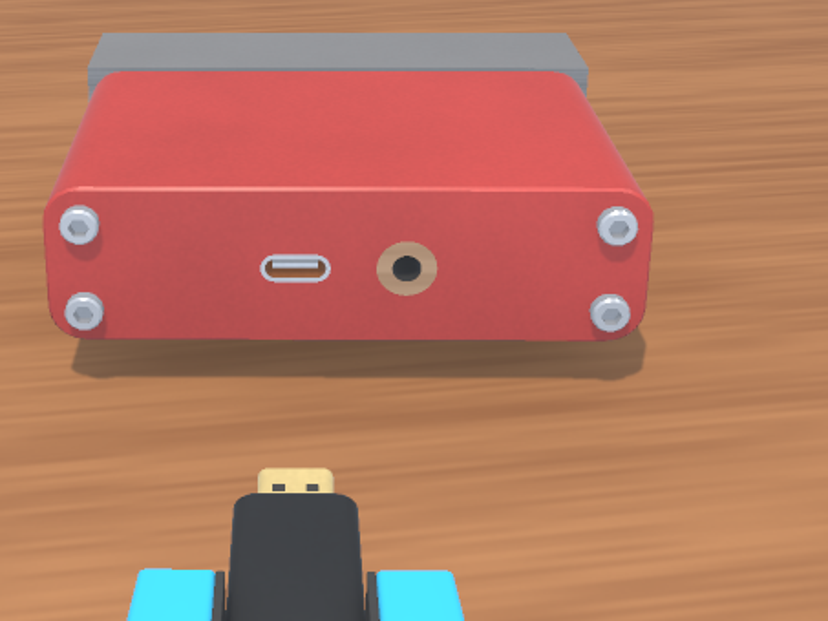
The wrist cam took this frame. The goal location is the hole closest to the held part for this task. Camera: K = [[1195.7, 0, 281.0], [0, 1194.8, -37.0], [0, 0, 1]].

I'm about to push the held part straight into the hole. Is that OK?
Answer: Yes. It's lined up and straight, so slide it straight in.
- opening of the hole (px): (295,268)
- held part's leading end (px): (295,476)
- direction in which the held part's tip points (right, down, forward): [0.01, -0.28, 0.96]
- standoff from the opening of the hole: 43.3 mm
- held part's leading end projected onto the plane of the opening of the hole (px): (295,268)
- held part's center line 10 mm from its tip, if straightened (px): (295,544)
